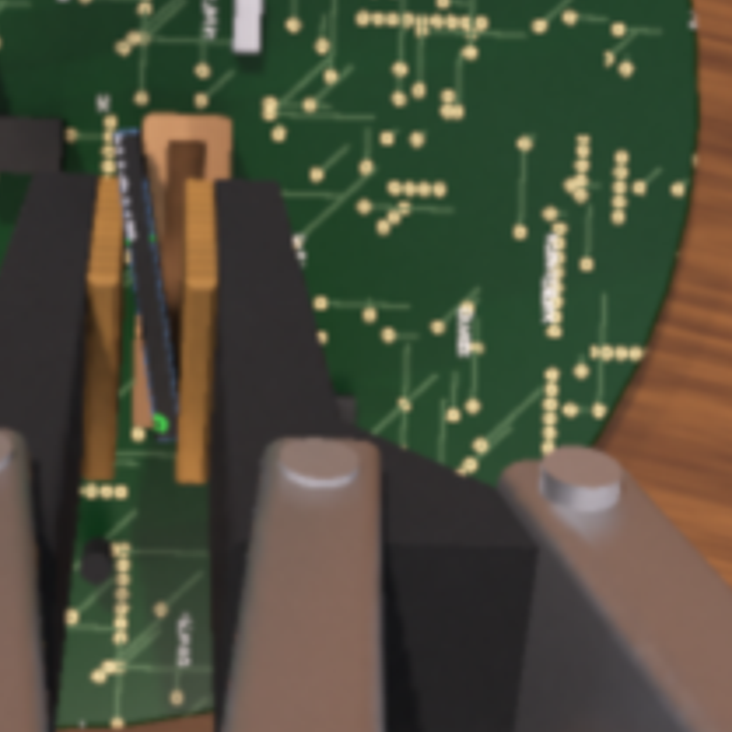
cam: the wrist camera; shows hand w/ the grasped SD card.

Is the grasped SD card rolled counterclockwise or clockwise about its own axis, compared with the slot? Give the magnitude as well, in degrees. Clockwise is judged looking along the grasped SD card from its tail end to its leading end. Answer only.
counterclockwise, 10°
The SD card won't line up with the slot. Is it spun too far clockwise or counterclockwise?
It's spun 10° too far counterclockwise.
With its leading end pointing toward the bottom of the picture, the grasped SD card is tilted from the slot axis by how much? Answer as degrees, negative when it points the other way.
1
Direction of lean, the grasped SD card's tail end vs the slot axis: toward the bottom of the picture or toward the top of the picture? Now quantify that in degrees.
up, 1°
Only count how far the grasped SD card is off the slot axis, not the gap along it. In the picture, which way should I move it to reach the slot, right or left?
right
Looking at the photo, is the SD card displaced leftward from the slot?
Yes
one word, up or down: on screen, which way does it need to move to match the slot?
down
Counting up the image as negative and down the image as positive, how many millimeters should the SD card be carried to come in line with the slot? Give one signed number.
+2.0 mm
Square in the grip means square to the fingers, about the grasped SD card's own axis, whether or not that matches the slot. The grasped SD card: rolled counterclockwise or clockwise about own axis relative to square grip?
counterclockwise
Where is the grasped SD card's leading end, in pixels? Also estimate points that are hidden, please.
(149, 255)
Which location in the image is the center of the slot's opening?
(181, 273)
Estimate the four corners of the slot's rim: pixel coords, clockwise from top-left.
(167, 139), (206, 141), (196, 405), (157, 404)
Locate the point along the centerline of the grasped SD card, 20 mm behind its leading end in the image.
(148, 273)
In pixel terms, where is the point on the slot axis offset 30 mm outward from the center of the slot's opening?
(182, 310)
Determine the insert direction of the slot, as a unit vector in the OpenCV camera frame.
[-0.04, -0.04, 1.00]
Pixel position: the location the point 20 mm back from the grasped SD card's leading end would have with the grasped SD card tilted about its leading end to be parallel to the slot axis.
(145, 277)
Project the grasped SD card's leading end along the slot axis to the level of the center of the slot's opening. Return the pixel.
(150, 252)
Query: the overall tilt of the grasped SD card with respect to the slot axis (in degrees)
1°
